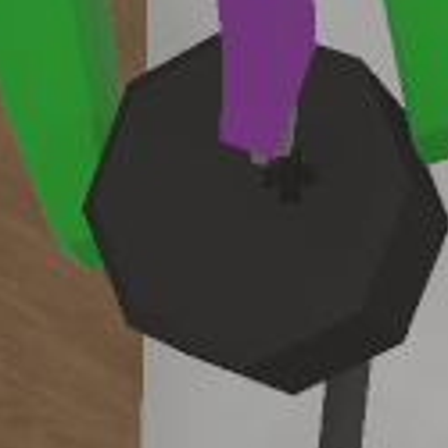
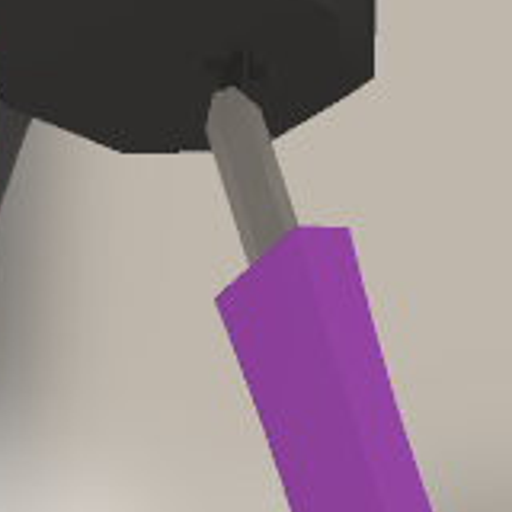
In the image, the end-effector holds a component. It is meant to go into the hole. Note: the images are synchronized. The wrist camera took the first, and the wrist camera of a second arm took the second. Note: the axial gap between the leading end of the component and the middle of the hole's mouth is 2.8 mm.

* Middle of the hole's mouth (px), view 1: (290, 175)
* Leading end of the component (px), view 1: (267, 150)
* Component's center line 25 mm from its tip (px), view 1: (268, 23)
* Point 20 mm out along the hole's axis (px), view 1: (206, 104)
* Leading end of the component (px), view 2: (225, 93)
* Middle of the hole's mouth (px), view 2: (237, 69)
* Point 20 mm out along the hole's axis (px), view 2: (222, 345)
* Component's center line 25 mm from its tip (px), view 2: (335, 438)
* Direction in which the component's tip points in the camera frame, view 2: [-0.27, -0.94, 0.21]
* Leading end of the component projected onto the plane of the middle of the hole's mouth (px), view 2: (227, 56)
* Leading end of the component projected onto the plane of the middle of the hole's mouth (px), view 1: (277, 160)

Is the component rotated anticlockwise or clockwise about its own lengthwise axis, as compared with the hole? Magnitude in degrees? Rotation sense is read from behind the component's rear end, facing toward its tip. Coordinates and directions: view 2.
Clockwise, 19°

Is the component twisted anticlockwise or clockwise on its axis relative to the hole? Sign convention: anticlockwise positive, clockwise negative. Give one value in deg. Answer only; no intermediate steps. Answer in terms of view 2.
-19

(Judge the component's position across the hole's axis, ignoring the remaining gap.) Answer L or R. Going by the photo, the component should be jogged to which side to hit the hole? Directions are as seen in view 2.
R

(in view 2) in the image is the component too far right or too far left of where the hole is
too far left

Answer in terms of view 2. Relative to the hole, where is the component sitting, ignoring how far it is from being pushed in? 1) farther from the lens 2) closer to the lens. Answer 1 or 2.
2

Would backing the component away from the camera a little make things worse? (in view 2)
No

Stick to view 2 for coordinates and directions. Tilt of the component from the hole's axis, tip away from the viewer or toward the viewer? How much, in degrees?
Toward, 1°

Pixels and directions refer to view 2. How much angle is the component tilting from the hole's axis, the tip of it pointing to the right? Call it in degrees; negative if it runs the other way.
-19

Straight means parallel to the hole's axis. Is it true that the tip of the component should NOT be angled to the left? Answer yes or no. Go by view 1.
yes

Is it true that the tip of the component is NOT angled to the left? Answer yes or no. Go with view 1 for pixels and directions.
no
